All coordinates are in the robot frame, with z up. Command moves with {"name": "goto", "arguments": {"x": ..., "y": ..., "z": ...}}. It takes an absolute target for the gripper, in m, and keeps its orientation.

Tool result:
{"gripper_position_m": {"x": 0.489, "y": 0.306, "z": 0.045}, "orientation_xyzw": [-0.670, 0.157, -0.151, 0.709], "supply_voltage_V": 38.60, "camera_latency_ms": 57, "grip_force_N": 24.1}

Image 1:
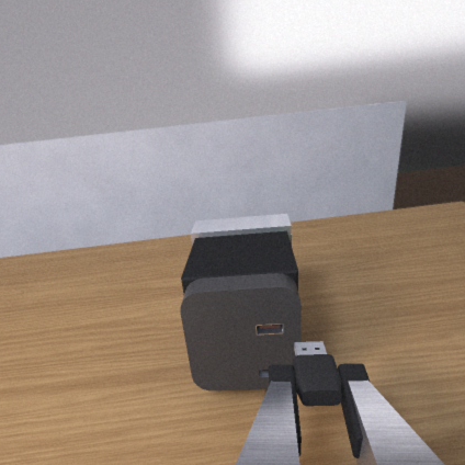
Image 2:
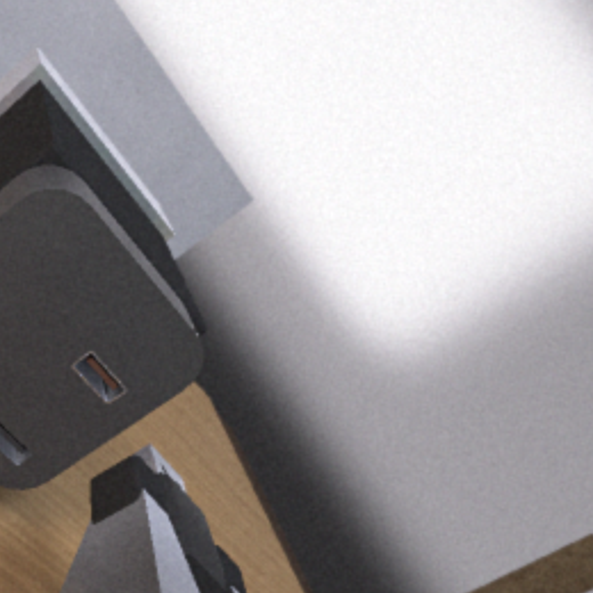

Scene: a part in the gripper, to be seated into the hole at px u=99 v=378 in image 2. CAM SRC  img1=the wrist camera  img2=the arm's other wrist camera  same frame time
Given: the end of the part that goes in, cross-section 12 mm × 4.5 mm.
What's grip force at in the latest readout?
24.1 N
